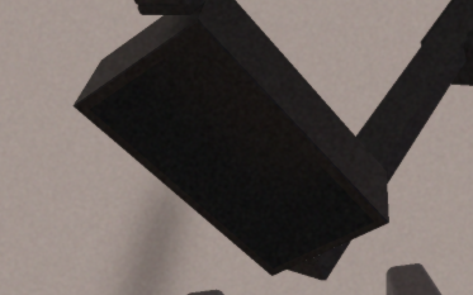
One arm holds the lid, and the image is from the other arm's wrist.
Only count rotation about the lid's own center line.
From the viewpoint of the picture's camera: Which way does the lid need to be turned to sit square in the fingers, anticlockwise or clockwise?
Clockwise
